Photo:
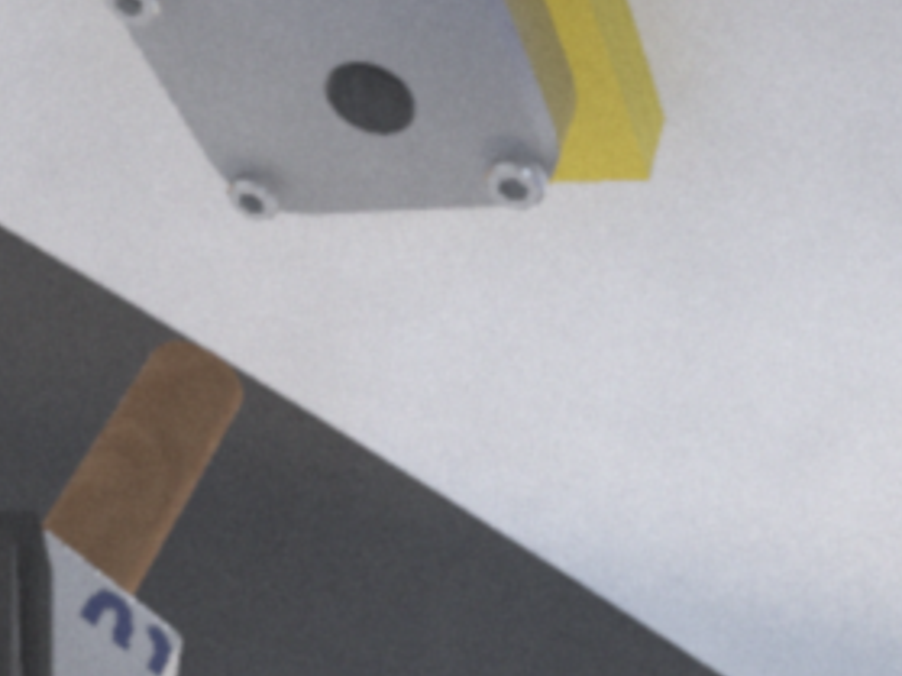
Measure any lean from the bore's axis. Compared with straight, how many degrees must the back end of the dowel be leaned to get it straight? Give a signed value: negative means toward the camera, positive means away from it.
+10°

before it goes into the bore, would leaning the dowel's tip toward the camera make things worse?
no

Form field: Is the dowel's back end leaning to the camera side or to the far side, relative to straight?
The back end leans 10° to the camera side.

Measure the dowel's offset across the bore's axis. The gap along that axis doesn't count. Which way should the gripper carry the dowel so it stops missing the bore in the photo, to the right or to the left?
It should carry it to the right.

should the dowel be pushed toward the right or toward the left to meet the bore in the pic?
toward the right

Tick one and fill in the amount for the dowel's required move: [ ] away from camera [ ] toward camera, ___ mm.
Toward camera, 0.9 mm
